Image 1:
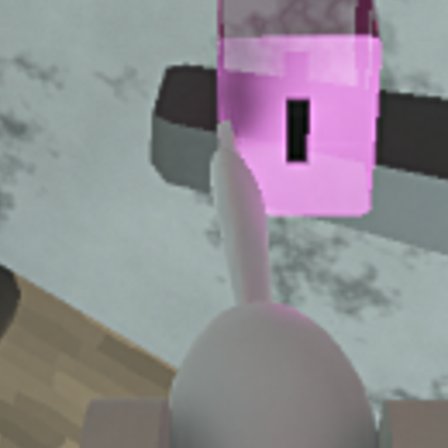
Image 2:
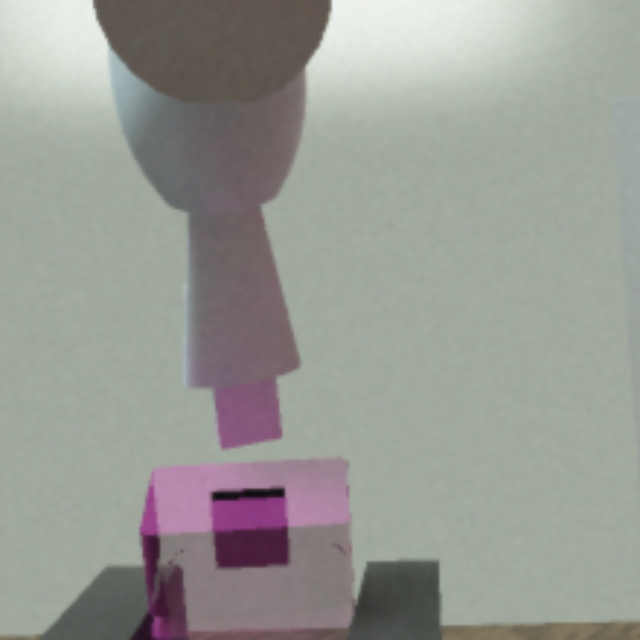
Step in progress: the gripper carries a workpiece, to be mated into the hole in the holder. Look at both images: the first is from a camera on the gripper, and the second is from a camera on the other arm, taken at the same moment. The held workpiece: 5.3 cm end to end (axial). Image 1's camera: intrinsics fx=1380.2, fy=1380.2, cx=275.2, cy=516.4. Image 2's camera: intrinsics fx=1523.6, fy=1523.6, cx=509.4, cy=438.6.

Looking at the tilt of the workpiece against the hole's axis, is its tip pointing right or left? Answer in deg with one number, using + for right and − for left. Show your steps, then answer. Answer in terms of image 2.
Tip at (250, 441)
20 mm back along its center line: (222, 194)
If it were straight, that would be at (229, 186)
The difference has a component of 7.7 px left
At about 14.39 px/mm, that's 7.7 / 14.39 = 0.5 mm
Its rear end leans asin(0.5 / 20) = 1° that way, so its tip points right
So: 1
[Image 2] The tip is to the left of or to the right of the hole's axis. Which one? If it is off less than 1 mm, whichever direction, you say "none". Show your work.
Tip at (250, 441), hole at (247, 494)
Gap along the axis ≈ 2.1 mm
Pushed straight in, it lands at (252, 466)
Its miss has a component of 6.7 px right
Scale that way ≈ 13.39 px/mm
Offset = 6.7 / 13.39 = 0.5 mm
So: none
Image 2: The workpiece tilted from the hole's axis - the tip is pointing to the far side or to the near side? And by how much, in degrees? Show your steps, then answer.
Tip at (250, 441)
20 mm back along its center line: (222, 194)
If it were straight, that would be at (229, 186)
The difference has a component of 6.2 px to the near side
At about 3.82 px/mm, that's 6.2 / 3.82 = 1.6 mm
Its rear end leans asin(1.6 / 20) = 5° that way, so its tip points to the far side
So: far side, 5°
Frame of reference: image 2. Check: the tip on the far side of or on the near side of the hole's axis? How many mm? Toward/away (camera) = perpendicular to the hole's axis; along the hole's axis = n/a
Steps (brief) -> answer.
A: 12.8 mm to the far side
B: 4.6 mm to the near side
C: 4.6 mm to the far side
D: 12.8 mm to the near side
Image 2: tip at (250, 441), hole at (247, 494)
Image 1: tip at (232, 147), hole at (297, 131)
Let g be the gap along the axis, d the offset away from image 2's camera, and s the offset to the right in image 2
s ≈ 0.5 mm
In image 2 it looks 4.0 mm out along the axis: 0.89 g + 0.45 d = 4.0
In image 1 it looks -4.6 mm across the axis (right is positive): -1.0 d - 0.01 s = -4.6
Solving: g = 2.2 mm, d = 4.6 mm
So: C
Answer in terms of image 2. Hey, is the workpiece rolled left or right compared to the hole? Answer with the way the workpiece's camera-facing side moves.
right
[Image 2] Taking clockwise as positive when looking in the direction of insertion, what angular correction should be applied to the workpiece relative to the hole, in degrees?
14°
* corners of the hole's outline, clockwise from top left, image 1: (286, 98), (310, 97), (308, 163), (285, 163)
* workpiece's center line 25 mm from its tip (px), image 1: (267, 410)
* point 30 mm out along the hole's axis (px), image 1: (313, 442)
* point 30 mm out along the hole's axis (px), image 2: (214, 89)
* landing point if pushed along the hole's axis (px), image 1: (232, 129)
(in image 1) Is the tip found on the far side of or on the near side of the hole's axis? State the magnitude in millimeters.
near side, 0.3 mm
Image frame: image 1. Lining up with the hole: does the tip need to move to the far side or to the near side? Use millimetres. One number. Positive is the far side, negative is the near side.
0.3
